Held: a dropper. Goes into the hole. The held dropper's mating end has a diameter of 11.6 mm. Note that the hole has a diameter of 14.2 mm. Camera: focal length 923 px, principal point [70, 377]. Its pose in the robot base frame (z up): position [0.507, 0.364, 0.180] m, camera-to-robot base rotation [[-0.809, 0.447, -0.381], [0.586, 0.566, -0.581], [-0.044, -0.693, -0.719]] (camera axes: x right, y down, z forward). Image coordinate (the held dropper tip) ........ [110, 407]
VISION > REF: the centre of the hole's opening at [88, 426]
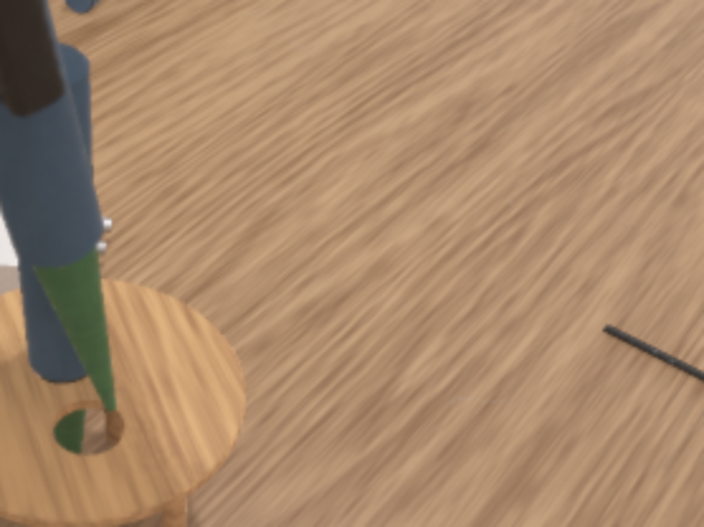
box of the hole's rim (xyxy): [51, 399, 124, 455]
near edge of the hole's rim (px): [88, 455]
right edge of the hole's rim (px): [124, 425]
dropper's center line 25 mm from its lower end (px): [85, 322]
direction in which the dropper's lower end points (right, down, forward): [0.21, 0.61, 0.76]
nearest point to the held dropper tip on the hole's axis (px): [87, 420]
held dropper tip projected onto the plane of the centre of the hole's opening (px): [111, 413]
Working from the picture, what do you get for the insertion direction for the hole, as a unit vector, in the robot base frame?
[0.00, 0.00, -1.00]
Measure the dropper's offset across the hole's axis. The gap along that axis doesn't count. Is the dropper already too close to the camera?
No
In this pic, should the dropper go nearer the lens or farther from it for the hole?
Nearer
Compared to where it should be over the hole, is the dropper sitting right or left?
right
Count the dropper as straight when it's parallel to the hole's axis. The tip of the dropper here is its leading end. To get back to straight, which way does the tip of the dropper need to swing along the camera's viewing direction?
Toward the camera
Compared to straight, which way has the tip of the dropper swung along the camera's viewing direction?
Away from the camera
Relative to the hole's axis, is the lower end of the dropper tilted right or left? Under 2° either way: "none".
right
